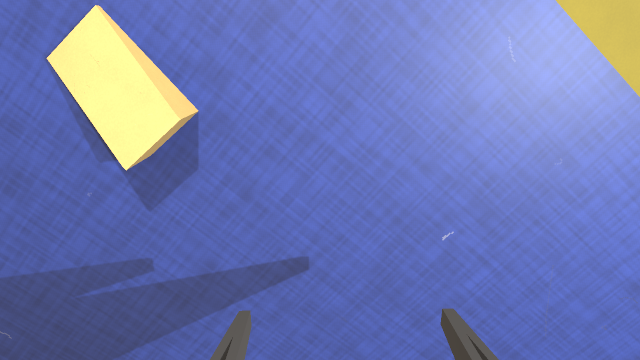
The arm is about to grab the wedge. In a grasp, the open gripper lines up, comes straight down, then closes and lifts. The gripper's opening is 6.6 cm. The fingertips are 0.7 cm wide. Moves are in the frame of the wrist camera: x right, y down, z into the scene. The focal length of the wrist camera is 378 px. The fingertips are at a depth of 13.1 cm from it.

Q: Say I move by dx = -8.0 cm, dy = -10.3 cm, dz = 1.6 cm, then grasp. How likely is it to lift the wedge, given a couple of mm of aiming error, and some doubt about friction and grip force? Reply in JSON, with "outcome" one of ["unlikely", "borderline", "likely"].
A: {"outcome": "unlikely"}
